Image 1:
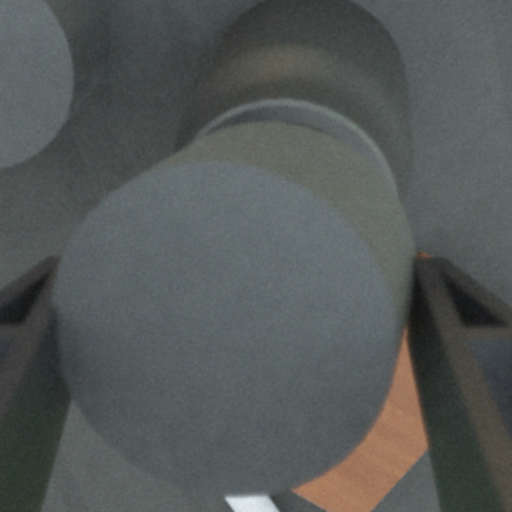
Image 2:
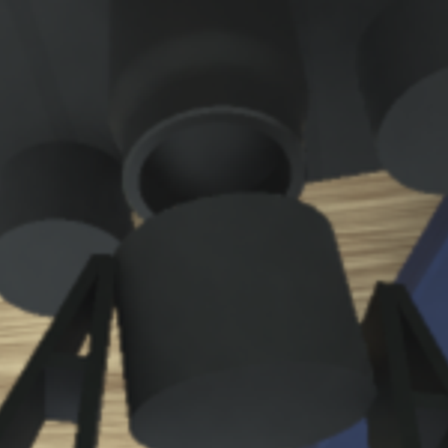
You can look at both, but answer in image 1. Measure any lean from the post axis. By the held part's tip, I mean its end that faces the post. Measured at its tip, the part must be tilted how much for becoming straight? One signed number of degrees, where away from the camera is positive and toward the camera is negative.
-8.9°
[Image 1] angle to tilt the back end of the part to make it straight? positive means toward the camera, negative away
-8.9°
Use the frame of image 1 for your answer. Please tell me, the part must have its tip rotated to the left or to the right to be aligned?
To the left.
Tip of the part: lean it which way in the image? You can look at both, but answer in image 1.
Left
